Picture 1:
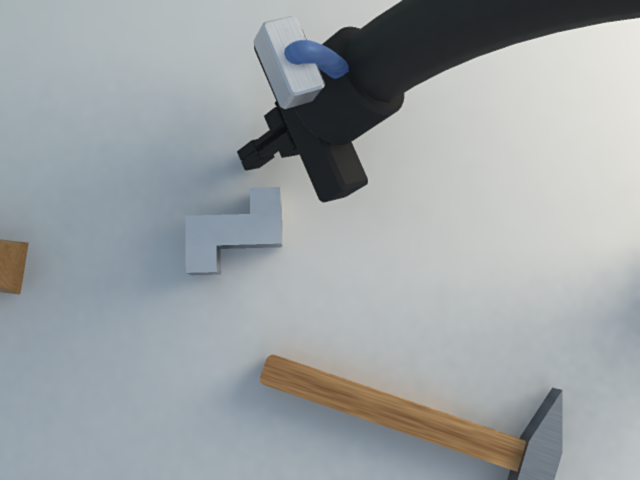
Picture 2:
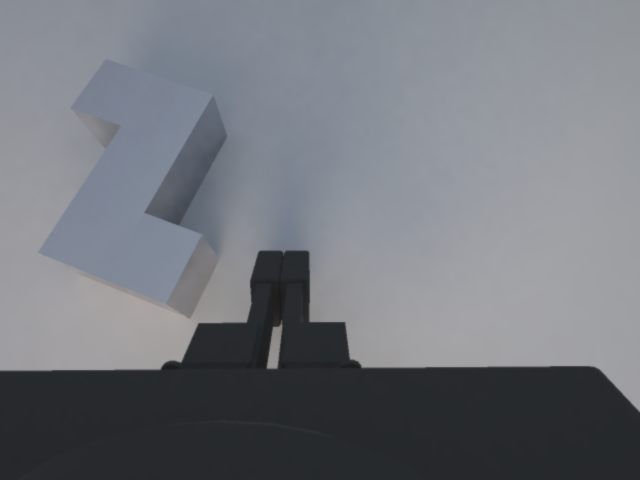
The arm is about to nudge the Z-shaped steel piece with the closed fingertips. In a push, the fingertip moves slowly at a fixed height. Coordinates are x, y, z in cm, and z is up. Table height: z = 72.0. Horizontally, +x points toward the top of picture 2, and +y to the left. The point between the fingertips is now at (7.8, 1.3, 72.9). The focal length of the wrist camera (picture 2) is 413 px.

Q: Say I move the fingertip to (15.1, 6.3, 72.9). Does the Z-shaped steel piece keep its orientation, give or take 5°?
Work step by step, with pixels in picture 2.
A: The push goes from (284, 272) to (166, 100).
In picture 2, it goes mostly up.
The center of mass is at (146, 185). Projected to the push's height, it's at (151, 190).
The push's line passes right of the center of mass.
Pushing up, right of the center of mass, turns it counterclockwise.
Answer: No.
